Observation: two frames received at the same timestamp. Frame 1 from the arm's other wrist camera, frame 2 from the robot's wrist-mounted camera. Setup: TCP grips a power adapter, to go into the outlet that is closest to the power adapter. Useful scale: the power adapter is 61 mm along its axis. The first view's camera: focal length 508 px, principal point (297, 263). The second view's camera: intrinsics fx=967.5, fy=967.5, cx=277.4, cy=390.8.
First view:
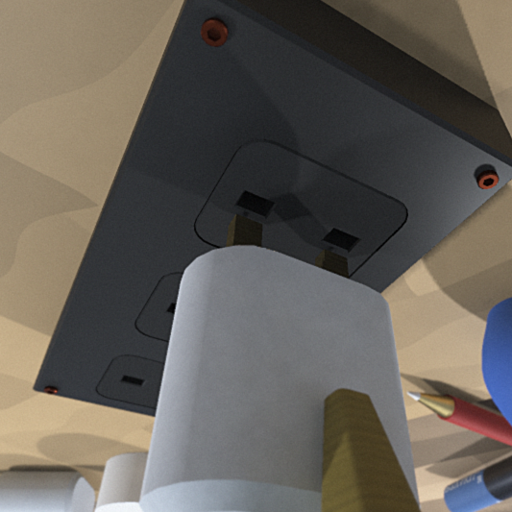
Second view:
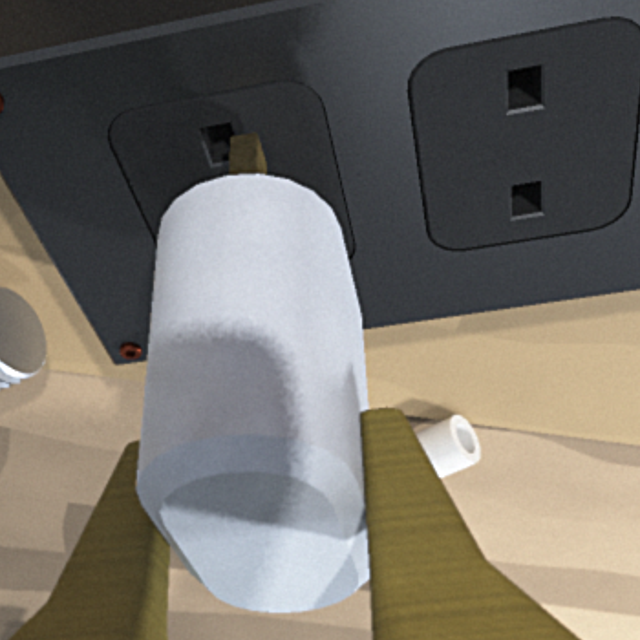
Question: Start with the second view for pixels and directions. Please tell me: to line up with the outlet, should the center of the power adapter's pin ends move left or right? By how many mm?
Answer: left, 4.2 mm
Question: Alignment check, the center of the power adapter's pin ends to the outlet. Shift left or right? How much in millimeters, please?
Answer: left, 4.2 mm
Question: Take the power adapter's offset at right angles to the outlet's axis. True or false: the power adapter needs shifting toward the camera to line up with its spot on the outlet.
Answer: False
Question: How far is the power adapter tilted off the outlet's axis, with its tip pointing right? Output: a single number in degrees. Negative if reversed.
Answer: 0
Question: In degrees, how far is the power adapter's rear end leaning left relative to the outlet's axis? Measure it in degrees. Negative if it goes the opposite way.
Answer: 0
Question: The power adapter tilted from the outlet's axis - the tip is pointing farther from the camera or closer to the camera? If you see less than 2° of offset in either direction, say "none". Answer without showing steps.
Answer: none
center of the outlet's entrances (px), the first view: (299, 223)
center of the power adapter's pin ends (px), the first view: (289, 240)
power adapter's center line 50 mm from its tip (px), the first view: (288, 465)
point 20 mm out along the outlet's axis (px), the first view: (300, 295)
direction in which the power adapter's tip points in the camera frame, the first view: [-0.01, -0.75, 0.66]
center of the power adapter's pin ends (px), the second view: (265, 201)
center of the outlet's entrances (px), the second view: (239, 198)
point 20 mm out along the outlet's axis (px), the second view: (237, 292)
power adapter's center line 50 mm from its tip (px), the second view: (266, 475)
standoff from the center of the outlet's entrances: 1.8 mm
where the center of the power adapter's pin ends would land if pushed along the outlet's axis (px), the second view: (265, 193)
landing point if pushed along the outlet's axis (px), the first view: (289, 234)
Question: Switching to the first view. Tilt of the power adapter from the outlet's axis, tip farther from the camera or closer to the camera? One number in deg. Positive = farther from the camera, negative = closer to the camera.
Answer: 0
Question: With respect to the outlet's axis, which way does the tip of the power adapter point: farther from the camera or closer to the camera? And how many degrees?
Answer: 0°
